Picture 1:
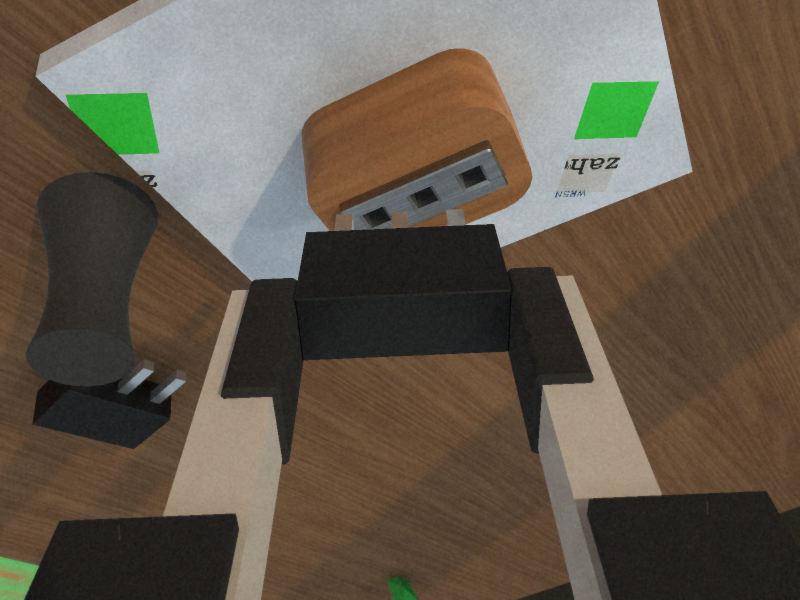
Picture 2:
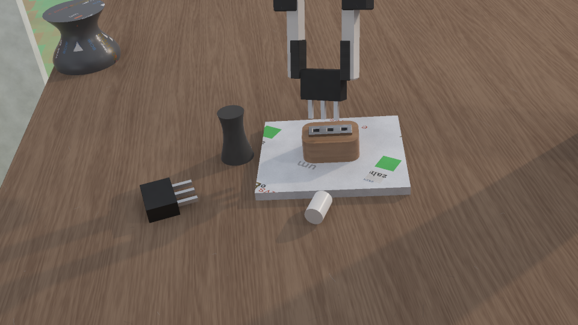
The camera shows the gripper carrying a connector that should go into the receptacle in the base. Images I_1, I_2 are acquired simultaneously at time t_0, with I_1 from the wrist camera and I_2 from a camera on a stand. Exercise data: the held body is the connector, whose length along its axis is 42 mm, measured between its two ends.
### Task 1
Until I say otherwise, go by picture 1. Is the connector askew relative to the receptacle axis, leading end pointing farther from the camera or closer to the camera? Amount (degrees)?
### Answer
Farther, 22°
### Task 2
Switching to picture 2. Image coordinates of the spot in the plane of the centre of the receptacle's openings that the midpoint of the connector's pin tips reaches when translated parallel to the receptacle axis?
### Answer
[324, 126]
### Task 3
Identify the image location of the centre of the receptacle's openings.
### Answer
[330, 129]
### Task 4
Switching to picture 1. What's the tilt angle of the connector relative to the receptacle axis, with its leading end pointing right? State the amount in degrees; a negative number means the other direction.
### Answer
+3
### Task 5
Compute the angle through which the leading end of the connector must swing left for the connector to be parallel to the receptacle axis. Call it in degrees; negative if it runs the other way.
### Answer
+3
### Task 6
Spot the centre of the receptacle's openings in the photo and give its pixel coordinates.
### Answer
[424, 199]
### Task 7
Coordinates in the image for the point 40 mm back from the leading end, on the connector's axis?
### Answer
[404, 319]
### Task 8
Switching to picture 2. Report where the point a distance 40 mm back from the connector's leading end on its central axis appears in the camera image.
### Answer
[323, 72]
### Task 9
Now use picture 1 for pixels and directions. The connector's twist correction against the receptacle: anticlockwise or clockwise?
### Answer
The twist correction is anticlockwise.
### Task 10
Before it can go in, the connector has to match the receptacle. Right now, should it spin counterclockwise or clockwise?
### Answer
counterclockwise
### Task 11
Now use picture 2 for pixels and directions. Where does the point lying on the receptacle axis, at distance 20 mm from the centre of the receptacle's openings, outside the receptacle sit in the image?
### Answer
[328, 108]
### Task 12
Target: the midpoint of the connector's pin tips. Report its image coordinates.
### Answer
[323, 119]
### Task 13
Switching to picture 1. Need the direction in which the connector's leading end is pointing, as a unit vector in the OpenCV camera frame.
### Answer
[-0.02, -0.53, 0.85]
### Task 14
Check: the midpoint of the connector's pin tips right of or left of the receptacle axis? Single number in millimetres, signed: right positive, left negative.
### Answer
-6.3
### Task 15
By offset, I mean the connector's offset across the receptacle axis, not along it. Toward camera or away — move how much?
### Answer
3.3 mm away from the camera.
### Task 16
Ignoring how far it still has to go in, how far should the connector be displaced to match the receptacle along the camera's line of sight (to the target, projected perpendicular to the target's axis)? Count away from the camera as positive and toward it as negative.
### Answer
+3.3 mm
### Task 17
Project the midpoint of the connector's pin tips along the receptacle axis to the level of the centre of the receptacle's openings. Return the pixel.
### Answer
[395, 195]
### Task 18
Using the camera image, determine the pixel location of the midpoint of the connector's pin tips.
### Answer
[399, 219]
